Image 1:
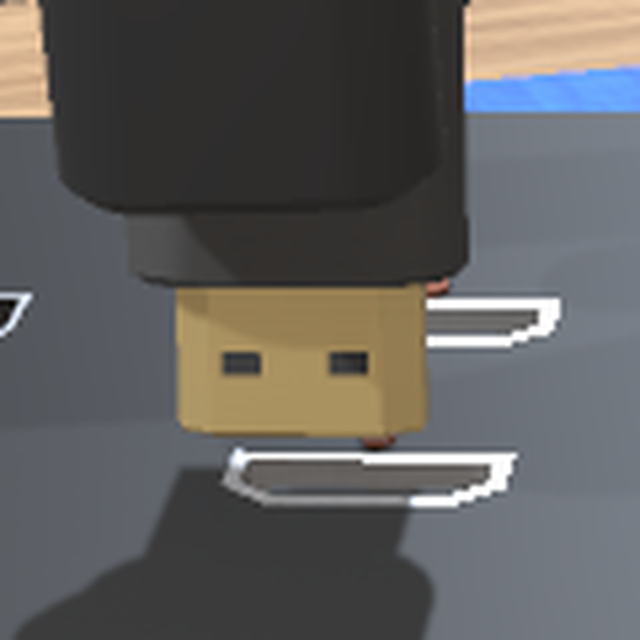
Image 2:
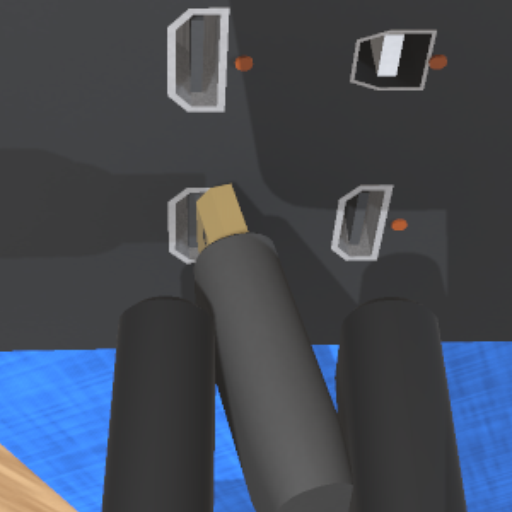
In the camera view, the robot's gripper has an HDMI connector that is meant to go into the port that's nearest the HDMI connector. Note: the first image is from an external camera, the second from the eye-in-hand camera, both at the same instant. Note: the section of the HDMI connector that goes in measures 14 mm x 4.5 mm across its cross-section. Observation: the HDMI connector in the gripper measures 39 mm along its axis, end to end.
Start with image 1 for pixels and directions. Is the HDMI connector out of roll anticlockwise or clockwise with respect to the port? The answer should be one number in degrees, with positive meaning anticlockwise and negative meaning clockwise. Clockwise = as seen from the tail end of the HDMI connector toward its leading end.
+2.2
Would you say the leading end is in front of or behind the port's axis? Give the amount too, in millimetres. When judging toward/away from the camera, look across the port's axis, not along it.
Behind, 3.1 mm
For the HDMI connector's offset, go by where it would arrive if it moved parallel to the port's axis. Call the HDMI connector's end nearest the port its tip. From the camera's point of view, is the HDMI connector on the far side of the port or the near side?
The far side
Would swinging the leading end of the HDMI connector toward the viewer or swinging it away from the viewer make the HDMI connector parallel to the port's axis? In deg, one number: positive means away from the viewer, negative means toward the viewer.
+12.9
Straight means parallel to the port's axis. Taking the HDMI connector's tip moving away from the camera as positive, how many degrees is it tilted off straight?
-12.9°
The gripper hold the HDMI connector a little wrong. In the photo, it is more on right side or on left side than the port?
Left side
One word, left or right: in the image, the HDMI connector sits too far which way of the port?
left
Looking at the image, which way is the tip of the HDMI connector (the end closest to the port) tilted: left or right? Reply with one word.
left
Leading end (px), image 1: (302, 429)
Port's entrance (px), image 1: (364, 479)
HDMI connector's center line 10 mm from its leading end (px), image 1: (297, 257)
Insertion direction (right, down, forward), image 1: [0.11, 0.93, 0.35]
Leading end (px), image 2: (213, 220)
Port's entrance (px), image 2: (193, 226)
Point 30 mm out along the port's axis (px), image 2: (199, 446)
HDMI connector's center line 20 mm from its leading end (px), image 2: (259, 357)
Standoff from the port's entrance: 1.9 mm
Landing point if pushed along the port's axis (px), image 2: (213, 208)
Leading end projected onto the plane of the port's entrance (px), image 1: (304, 460)
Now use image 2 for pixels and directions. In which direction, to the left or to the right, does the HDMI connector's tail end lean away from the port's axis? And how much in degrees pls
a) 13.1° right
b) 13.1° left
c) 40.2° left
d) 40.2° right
a
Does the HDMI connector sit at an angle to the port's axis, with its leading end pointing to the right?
No
